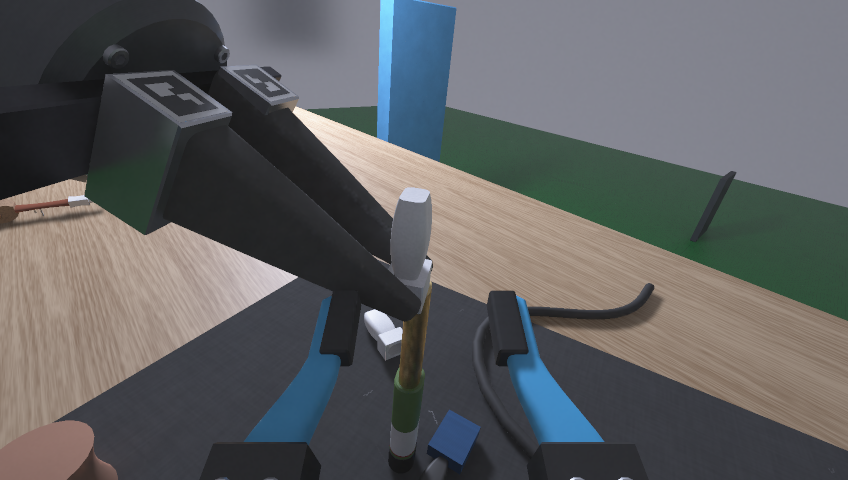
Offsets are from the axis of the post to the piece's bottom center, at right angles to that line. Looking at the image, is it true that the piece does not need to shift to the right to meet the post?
No

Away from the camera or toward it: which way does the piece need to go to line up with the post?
away

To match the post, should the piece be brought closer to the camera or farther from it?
Farther
